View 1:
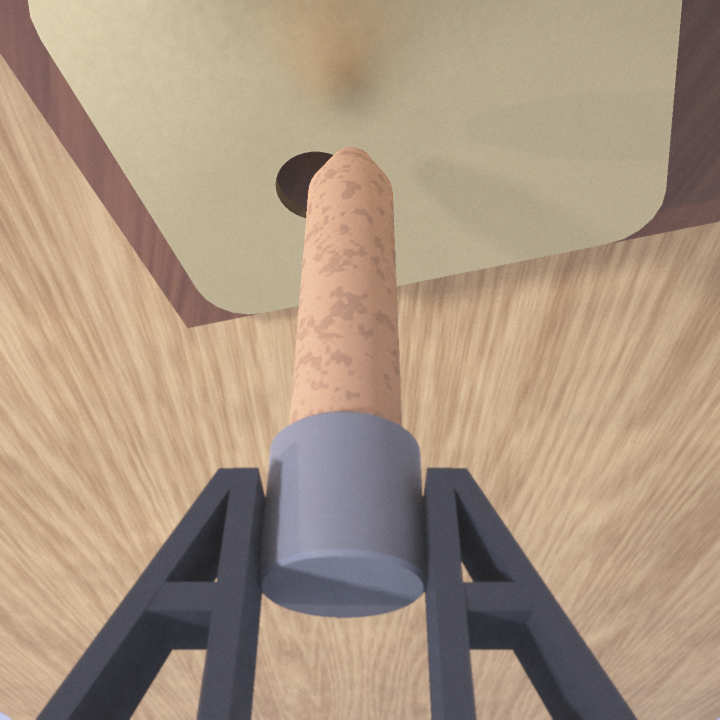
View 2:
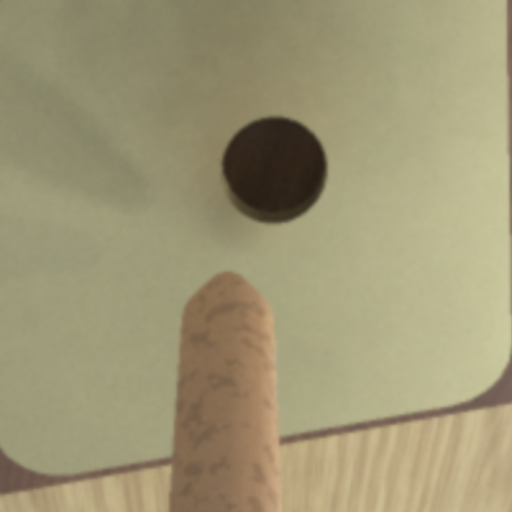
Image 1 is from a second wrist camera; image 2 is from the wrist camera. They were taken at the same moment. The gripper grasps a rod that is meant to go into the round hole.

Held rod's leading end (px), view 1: (351, 164)
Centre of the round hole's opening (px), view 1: (317, 187)
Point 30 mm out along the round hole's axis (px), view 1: (313, 290)
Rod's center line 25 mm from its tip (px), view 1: (349, 259)
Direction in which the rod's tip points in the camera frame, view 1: [0.00, -0.77, 0.63]
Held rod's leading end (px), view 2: (228, 292)
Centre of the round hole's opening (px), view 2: (274, 172)
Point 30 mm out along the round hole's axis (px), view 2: (274, 278)
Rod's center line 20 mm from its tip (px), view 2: (227, 367)
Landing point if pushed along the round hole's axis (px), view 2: (230, 252)
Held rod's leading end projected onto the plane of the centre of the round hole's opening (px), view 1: (350, 127)
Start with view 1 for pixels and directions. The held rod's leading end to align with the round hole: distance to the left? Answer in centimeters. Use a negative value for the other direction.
0.65
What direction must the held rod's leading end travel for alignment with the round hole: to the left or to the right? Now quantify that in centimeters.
0.65 cm left
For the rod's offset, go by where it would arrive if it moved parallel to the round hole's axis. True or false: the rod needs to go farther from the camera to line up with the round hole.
True
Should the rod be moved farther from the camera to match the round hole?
Yes
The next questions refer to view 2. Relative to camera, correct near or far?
Near
